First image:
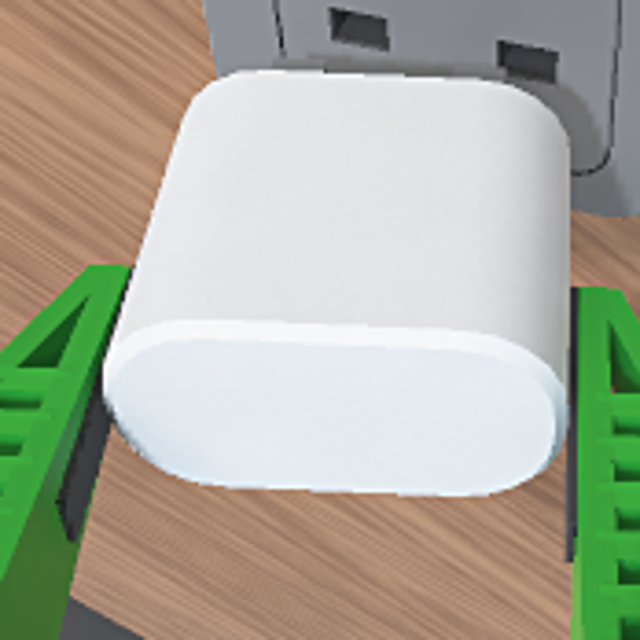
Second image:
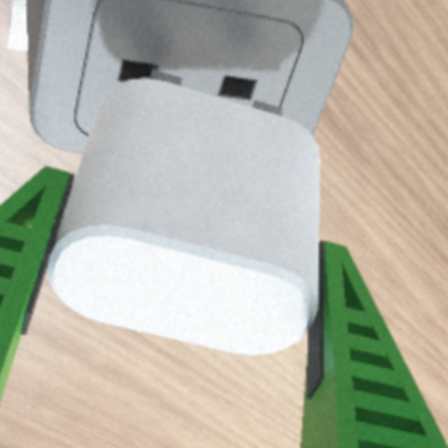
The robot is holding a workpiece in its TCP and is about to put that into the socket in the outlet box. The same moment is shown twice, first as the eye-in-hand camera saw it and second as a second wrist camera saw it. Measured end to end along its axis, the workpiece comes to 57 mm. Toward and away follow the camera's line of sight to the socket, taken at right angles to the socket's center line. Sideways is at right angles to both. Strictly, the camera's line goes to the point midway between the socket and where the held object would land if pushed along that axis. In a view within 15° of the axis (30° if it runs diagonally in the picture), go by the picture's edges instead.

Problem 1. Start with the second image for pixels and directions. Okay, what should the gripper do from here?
Tilt the workpiece's rear end 15 degrees to the right, pivoting on its tip. Move the workpiece 4.8 mm to the left and 1.5 mm nearer to the camera. Then slide it straight in.
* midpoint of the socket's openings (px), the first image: x=442, y=46
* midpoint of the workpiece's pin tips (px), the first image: x=390, y=73
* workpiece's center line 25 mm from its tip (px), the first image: x=369, y=204
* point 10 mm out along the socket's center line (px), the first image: x=416, y=98
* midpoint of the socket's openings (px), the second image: x=189, y=80
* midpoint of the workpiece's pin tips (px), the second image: x=216, y=94
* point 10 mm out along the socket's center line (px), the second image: x=196, y=106
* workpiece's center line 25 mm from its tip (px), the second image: x=204, y=171
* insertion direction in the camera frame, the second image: [-0.24, -0.66, 0.71]
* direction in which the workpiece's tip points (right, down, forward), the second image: [0.02, -0.70, 0.72]
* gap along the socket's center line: 5.7 mm
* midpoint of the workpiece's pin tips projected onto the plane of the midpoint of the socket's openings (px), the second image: x=212, y=80
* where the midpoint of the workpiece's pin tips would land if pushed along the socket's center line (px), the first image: x=405, y=44
